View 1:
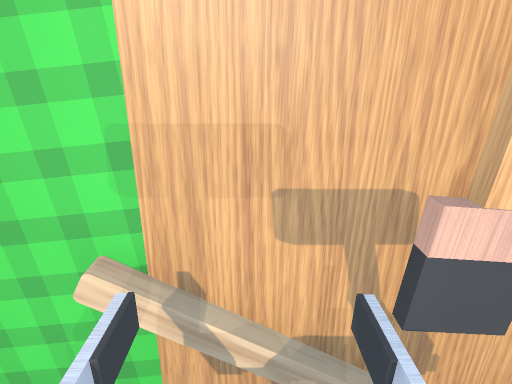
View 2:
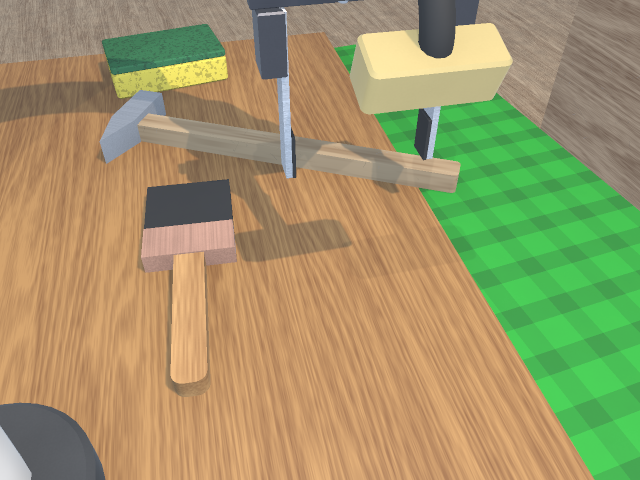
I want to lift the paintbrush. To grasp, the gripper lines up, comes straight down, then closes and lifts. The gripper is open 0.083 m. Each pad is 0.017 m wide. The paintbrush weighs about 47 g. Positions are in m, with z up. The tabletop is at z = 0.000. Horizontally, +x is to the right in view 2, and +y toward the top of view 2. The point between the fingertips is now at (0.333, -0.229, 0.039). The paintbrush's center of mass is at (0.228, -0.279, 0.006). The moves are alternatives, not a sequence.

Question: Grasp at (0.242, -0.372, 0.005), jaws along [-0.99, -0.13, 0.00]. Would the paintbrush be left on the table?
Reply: No.

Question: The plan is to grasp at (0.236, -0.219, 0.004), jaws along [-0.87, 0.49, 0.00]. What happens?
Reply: It slips out as the fingers close.

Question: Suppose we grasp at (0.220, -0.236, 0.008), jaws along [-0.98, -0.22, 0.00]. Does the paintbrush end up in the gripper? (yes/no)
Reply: yes

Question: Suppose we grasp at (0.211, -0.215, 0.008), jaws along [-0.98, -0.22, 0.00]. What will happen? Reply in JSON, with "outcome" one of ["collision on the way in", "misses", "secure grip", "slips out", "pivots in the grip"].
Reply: {"outcome": "secure grip"}

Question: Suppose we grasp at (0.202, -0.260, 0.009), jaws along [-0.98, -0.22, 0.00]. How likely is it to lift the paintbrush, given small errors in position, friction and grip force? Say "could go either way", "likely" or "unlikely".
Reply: unlikely

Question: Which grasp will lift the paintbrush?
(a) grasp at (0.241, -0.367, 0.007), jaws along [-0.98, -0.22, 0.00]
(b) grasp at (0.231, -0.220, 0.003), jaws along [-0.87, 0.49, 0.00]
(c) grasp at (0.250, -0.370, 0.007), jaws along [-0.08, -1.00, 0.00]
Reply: (a)
